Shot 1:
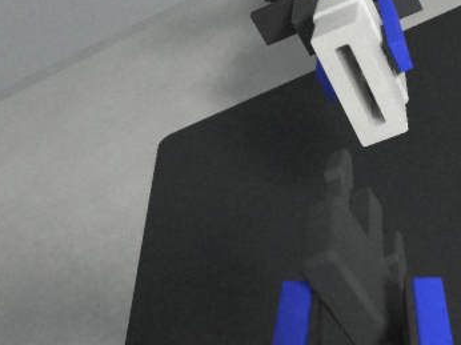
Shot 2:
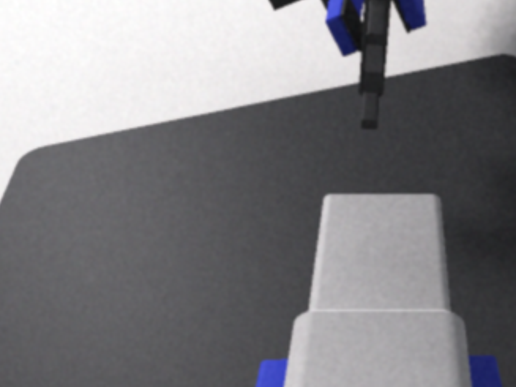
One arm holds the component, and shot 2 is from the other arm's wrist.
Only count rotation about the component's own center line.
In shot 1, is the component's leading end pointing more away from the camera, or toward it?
Away

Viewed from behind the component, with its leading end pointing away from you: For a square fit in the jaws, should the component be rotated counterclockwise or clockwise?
Clockwise

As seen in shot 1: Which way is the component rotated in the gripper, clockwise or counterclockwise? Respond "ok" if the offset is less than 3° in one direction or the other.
Counterclockwise

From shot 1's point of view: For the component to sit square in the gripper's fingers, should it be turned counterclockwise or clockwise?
Clockwise

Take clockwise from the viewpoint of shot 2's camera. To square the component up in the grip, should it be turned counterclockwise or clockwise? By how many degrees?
Counterclockwise, 28°

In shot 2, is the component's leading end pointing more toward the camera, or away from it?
Toward
